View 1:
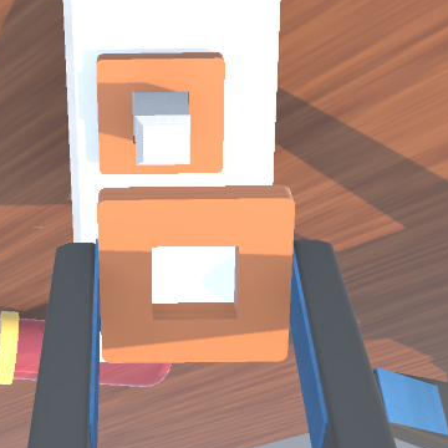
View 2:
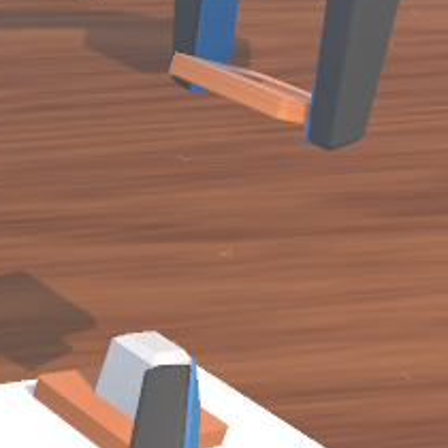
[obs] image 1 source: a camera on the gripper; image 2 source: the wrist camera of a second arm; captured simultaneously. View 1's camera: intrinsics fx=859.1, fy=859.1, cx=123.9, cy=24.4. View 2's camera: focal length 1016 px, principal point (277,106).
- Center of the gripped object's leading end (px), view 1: (193,267)
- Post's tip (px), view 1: (162,143)
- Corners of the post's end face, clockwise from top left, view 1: (143,126), (182,125), (182,161), (143,161)
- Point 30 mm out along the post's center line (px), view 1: (168,217)
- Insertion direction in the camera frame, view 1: [0.01, -0.32, 0.95]
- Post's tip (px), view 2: (155,341)
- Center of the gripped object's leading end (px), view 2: (264,104)
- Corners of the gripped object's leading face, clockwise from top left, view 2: (165,71), (252,90), (360,135), (279,120)
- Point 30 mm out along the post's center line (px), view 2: (202,204)
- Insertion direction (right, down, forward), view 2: [-0.33, 0.94, 0.09]
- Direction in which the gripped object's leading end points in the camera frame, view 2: [-0.33, 0.94, 0.09]
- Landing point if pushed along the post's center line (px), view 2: (181,346)
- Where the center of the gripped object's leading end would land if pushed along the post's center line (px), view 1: (176,123)
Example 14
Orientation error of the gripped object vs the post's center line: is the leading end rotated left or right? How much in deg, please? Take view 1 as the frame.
0°
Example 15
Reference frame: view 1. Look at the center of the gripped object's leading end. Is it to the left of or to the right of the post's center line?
Right
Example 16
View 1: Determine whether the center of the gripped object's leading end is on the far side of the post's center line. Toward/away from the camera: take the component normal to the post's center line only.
No
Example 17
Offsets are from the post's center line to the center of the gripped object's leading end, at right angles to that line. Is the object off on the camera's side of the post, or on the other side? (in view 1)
the camera's side
